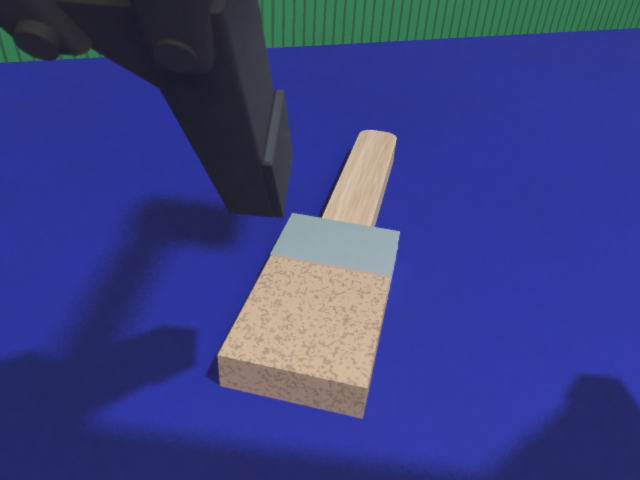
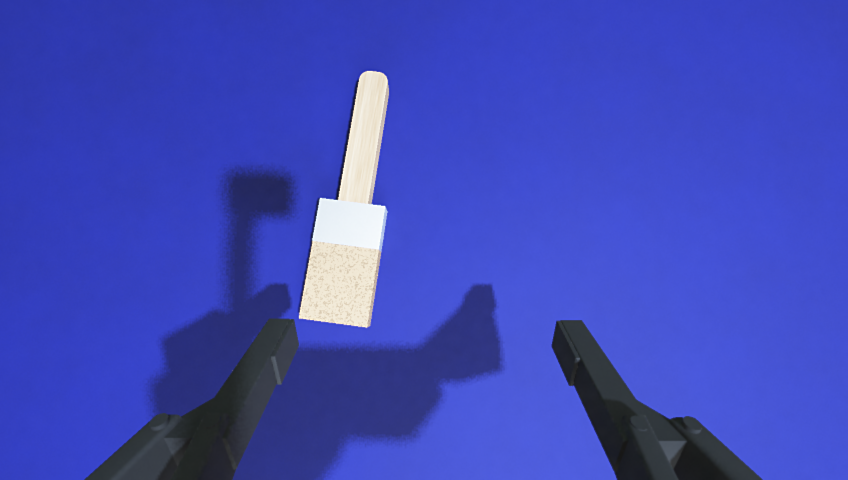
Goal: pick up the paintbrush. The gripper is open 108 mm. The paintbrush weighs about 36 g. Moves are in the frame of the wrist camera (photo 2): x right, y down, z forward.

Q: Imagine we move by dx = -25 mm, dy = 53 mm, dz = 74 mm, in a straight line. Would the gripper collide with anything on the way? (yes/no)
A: yes

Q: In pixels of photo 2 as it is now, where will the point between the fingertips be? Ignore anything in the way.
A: [384, 386]

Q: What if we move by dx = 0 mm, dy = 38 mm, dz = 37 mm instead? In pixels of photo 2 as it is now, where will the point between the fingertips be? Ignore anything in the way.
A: [424, 387]

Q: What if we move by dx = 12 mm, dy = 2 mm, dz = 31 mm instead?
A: [449, 320]

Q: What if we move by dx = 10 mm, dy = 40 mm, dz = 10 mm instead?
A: [446, 415]

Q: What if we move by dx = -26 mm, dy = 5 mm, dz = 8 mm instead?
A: [367, 338]

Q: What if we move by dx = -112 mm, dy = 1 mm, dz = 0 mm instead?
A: [158, 334]

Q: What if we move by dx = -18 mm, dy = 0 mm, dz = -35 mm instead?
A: [371, 360]

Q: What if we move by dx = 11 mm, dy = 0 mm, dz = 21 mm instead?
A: [447, 321]

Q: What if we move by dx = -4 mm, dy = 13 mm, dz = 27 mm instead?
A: [417, 345]
